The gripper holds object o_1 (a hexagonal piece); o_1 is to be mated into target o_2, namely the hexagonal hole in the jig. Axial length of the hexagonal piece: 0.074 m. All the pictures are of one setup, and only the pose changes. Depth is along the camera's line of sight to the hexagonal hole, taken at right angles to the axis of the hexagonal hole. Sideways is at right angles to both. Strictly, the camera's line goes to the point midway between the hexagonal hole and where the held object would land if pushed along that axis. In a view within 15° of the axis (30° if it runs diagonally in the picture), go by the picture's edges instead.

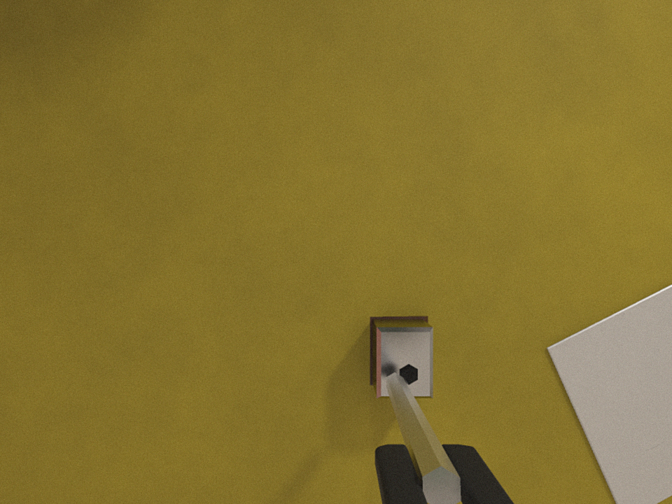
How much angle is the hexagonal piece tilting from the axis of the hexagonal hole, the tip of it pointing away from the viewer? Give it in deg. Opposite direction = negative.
+8

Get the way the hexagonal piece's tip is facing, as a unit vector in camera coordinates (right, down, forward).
[0.06, 0.12, 0.99]

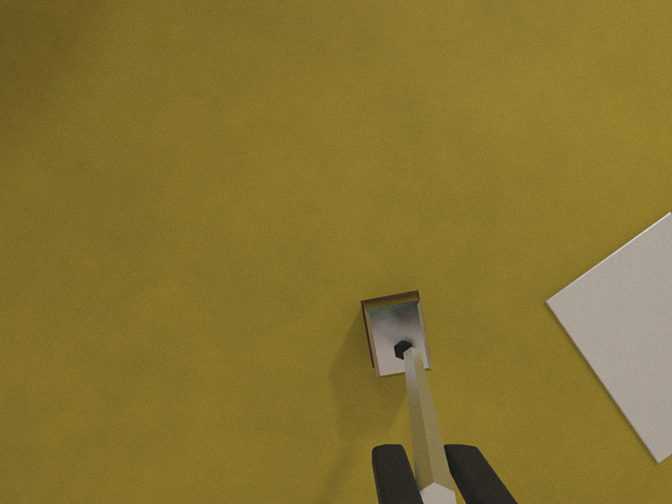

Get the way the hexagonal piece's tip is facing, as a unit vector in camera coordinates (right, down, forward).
[0.15, -0.04, 0.99]

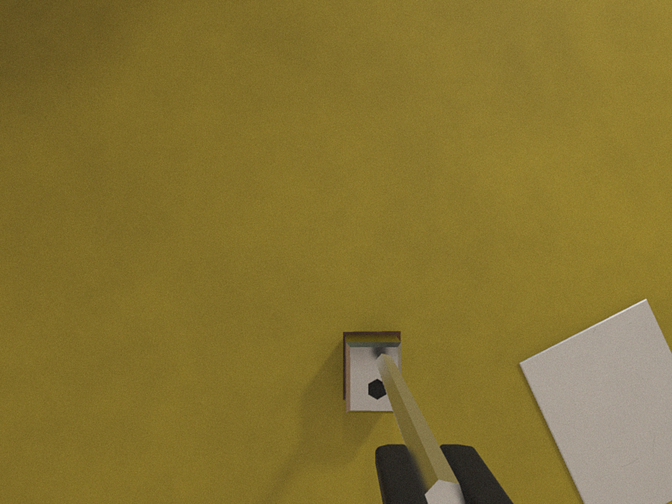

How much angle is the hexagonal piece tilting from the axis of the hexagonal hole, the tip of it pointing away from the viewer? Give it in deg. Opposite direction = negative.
-2

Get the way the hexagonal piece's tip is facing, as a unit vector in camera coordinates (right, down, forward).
[0.00, 0.00, 1.00]
